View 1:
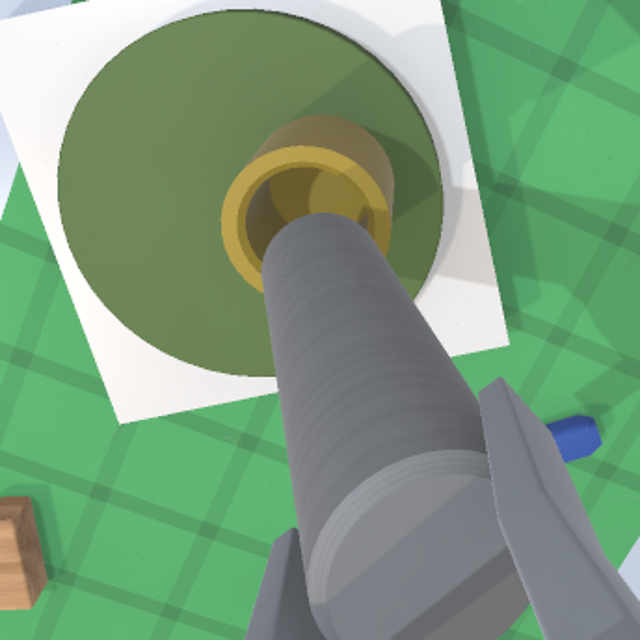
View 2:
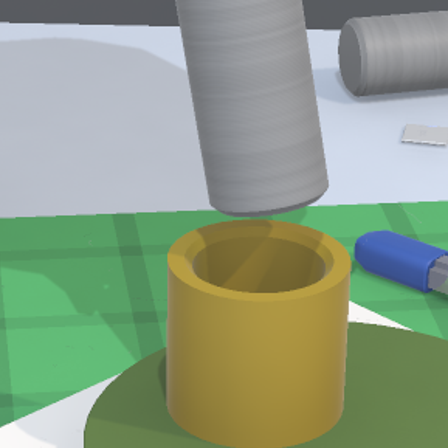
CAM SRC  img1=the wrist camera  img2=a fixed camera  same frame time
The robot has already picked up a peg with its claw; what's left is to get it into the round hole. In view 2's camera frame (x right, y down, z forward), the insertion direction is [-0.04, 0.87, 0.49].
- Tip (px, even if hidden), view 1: (320, 267)
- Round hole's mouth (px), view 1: (306, 228)
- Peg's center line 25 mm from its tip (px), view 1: (333, 301)
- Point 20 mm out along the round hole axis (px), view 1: (295, 255)
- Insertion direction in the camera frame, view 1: [-0.03, -0.29, 0.96]
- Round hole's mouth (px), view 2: (259, 258)
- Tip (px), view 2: (270, 200)
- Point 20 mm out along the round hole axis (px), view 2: (261, 187)
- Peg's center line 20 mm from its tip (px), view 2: (258, 125)
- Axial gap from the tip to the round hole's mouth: 12.7 mm
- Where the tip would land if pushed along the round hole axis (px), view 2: (269, 245)
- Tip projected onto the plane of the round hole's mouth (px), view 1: (326, 250)
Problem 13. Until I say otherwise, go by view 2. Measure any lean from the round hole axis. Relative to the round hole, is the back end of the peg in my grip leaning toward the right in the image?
No
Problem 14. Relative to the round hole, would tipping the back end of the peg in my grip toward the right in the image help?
Yes
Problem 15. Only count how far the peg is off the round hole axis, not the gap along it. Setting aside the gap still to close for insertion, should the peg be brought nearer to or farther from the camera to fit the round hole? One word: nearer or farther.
nearer
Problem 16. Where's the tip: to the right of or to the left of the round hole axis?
Right
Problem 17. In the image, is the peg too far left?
No
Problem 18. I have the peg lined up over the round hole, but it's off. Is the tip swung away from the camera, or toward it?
Toward the camera.
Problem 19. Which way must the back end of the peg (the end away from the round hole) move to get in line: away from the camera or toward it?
Toward it
